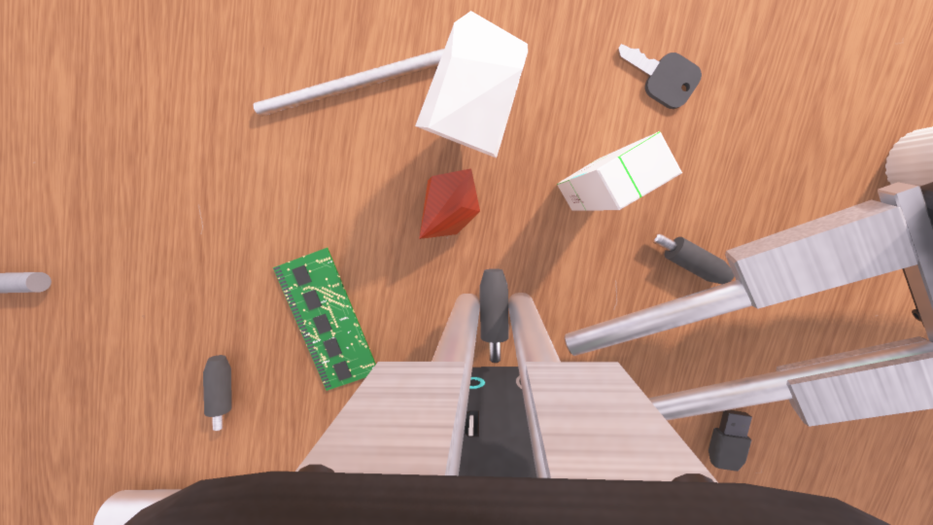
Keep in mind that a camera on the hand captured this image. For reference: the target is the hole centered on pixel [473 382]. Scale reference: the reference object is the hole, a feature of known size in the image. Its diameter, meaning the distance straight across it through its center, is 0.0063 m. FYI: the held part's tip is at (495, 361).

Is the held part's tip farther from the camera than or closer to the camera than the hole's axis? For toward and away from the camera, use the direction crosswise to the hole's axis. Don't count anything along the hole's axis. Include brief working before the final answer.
Tip at (495, 361), hole at (473, 382)
Gap along the axis ≈ 6.5 mm
Pushed straight in, it lands at (495, 375)
Its miss has a component of 7.5 px farther from the camera
Scale that way ≈ 1.08 px/mm
Offset = 7.5 / 1.08 = 6.9 mm
Final answer: Farther

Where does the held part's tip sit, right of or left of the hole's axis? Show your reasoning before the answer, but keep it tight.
Tip at (495, 361), hole at (473, 382)
Gap along the axis ≈ 6.5 mm
Pushed straight in, it lands at (495, 375)
Its miss has a component of 22.3 px right
Scale that way ≈ 2.26 px/mm
Offset = 22.3 / 2.26 = 9.9 mm
Final answer: Right
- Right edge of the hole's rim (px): (480, 382)
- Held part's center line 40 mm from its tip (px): (493, 273)
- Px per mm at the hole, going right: 2.3
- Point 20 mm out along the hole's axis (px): (471, 338)
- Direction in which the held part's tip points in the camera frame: [0.03, 0.99, 0.13]
